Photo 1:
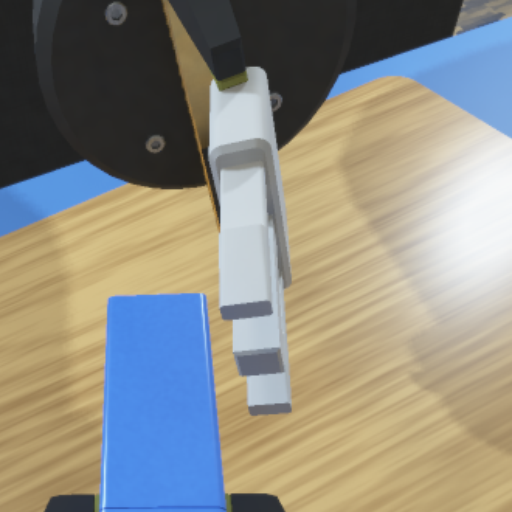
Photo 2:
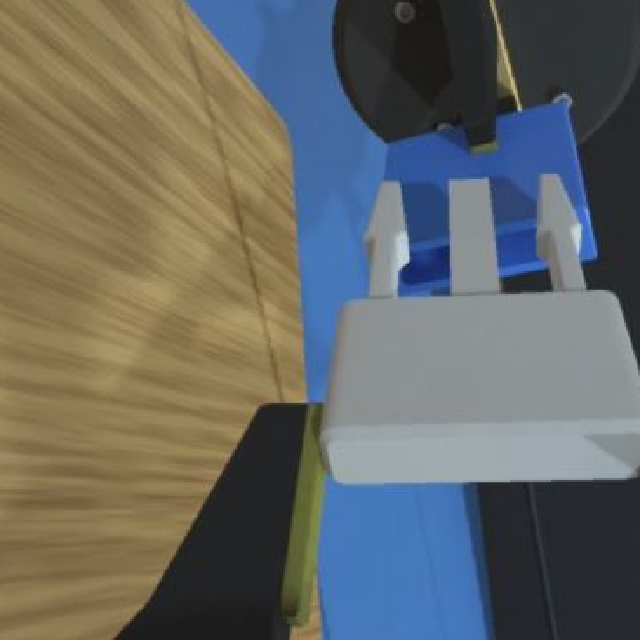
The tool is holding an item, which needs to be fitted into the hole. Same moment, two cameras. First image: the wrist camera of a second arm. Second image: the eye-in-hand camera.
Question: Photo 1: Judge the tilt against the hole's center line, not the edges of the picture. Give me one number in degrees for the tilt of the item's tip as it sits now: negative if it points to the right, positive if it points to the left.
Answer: +5°

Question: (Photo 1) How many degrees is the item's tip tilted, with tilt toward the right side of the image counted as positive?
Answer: -5°

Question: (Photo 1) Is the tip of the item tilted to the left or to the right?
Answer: The tip is tilted to the left.

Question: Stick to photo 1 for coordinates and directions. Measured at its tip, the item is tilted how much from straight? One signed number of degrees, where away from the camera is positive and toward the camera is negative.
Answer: +2°

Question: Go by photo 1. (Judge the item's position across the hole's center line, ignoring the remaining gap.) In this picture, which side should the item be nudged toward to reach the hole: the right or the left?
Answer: It should be nudged toward the left.

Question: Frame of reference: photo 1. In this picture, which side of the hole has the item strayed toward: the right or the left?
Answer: It has strayed toward the right.
